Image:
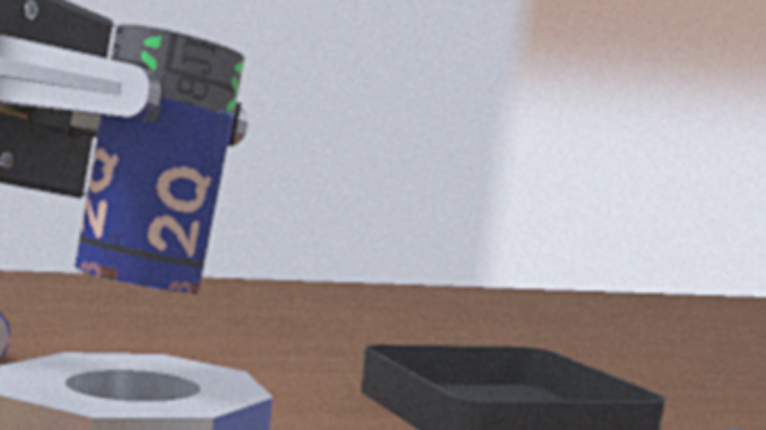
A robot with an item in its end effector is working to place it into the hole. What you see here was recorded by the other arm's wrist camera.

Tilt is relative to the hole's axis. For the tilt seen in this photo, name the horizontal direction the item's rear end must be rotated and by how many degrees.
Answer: Left, 8.0°

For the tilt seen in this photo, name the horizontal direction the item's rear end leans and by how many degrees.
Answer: Right, 8.0°

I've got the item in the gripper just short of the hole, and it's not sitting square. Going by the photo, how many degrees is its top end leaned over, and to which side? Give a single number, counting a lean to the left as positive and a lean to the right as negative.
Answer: -8.0°

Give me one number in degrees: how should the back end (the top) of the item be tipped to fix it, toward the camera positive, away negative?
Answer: +4.0°

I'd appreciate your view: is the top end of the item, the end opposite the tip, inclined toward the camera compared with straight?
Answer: No
